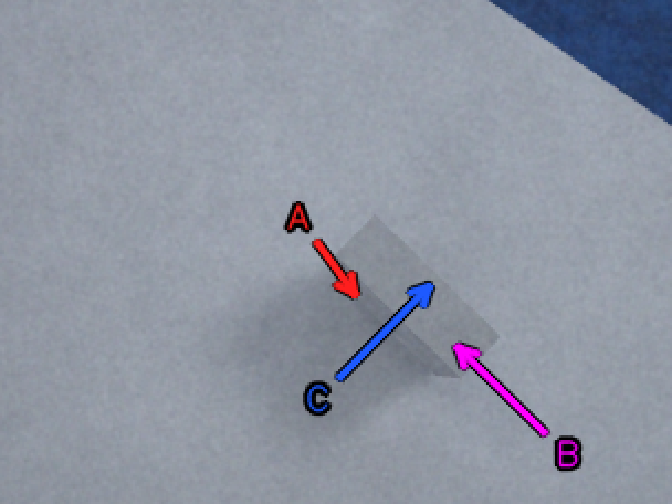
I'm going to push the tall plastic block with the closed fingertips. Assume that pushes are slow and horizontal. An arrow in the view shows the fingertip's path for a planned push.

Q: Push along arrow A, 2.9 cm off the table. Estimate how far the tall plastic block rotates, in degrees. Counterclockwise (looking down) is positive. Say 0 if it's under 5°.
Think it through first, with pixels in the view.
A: The push goes from (317, 242) to (354, 294).
In the view, it goes mostly down.
The center of mass is at (408, 303).
The push's line passes left of the center of mass.
Pushing down, left of the center of mass, turns it counterclockwise.
Answer: 17
